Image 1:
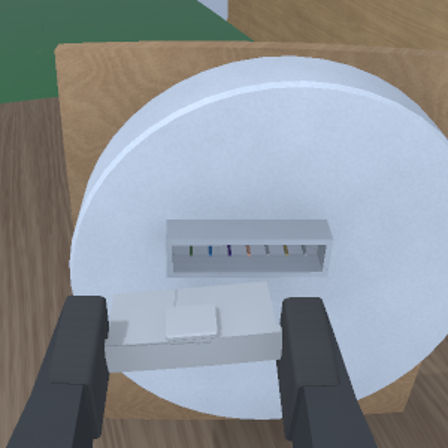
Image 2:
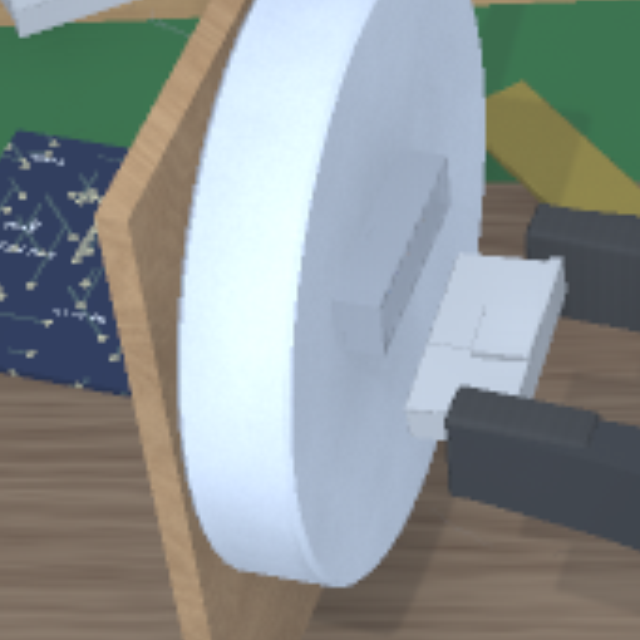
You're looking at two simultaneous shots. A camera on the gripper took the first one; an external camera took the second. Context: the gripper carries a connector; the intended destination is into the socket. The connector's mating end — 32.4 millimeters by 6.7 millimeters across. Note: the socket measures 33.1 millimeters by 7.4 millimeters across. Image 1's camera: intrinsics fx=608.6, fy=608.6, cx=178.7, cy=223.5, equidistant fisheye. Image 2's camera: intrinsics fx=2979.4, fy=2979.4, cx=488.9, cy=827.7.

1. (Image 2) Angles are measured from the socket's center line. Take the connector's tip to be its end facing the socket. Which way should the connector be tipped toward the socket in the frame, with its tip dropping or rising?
rising

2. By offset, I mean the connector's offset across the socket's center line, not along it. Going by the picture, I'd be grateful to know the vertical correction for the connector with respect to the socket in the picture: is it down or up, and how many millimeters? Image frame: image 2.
Up, 13.1 mm

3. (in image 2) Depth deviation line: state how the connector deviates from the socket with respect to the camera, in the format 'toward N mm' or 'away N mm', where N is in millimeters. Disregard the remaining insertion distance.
toward 4.8 mm
